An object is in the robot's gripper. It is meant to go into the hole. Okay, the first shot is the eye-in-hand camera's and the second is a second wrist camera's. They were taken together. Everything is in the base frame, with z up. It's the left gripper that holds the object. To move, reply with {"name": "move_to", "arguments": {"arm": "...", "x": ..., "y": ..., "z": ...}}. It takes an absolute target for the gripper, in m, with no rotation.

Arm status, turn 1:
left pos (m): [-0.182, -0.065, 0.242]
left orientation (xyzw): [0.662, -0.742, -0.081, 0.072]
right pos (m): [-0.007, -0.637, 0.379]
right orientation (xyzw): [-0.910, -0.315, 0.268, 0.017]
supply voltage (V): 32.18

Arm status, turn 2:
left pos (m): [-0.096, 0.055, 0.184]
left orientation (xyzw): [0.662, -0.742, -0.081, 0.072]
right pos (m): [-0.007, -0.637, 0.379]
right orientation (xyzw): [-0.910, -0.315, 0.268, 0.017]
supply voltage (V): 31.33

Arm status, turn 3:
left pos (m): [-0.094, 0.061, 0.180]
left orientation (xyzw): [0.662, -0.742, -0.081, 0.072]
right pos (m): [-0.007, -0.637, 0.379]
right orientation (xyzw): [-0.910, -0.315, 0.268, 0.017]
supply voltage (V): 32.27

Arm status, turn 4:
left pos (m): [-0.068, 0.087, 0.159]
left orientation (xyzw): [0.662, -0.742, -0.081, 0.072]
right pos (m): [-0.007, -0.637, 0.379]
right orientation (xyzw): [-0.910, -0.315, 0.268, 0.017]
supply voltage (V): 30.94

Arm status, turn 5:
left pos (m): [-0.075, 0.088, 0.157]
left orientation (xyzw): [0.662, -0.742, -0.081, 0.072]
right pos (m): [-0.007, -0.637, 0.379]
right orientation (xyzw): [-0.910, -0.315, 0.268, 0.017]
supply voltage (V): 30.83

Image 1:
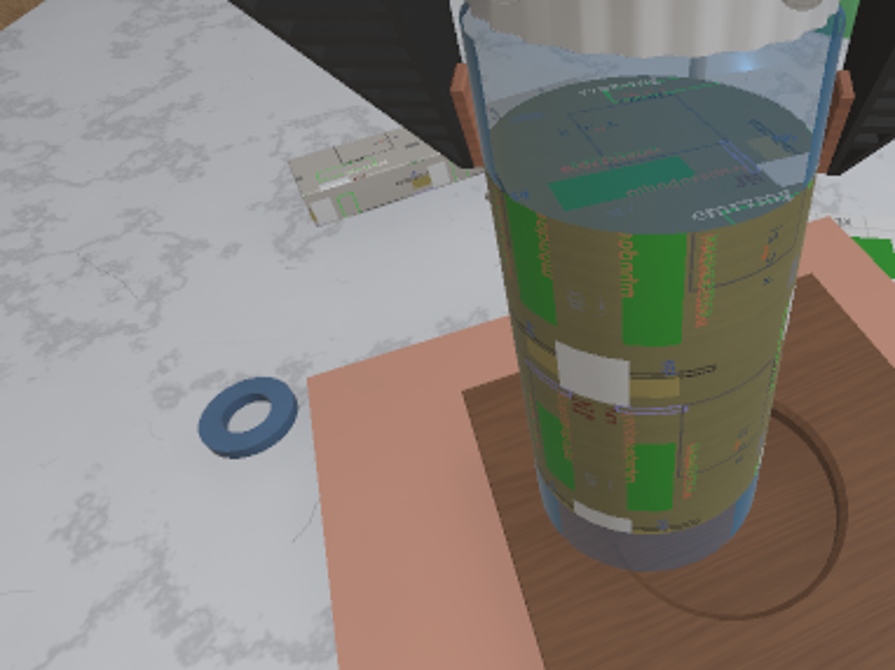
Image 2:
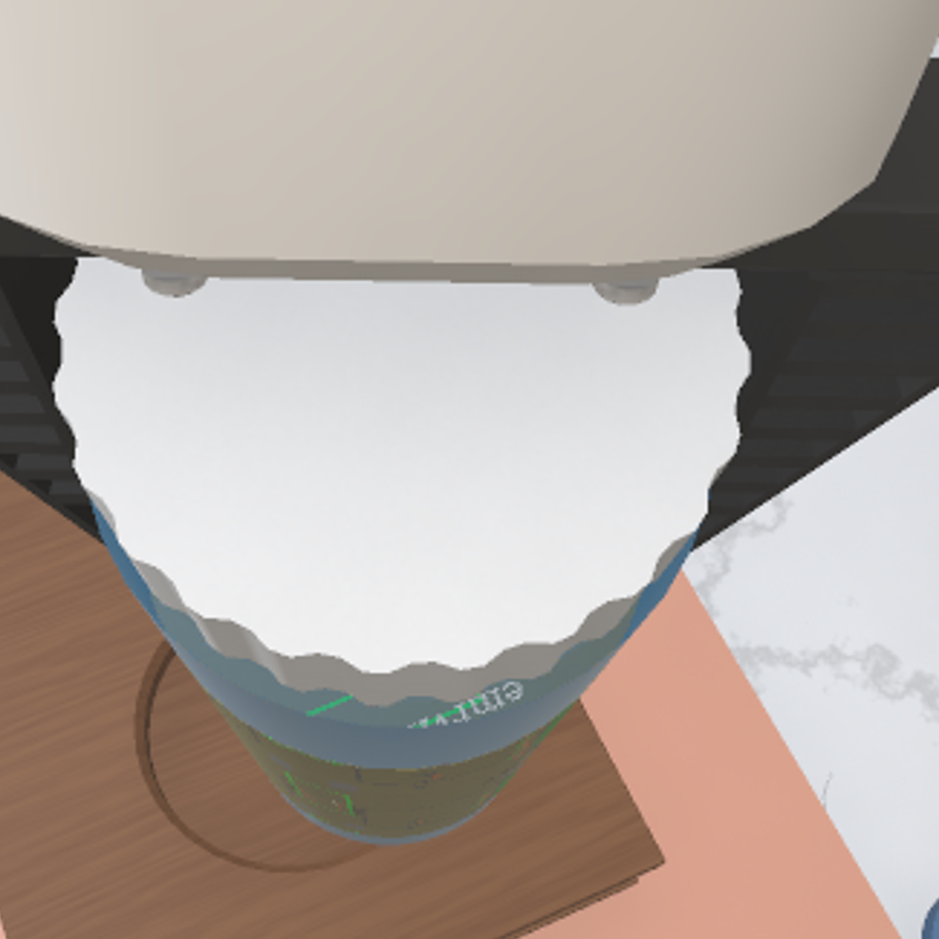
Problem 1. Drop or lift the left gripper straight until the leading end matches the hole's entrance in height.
{"name": "move_to", "arguments": {"arm": "left", "x": -0.075, "y": 0.088, "z": 0.149}}
